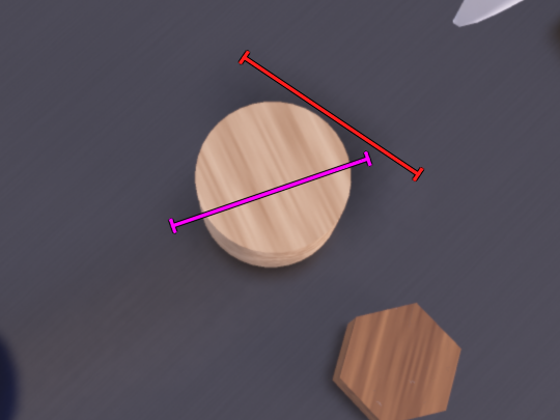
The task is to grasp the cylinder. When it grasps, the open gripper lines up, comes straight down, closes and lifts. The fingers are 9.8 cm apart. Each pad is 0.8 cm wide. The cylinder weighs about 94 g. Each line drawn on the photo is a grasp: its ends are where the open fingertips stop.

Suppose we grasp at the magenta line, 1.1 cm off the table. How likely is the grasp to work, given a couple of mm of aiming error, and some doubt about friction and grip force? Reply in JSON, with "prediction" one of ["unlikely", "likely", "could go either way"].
{"prediction": "likely"}
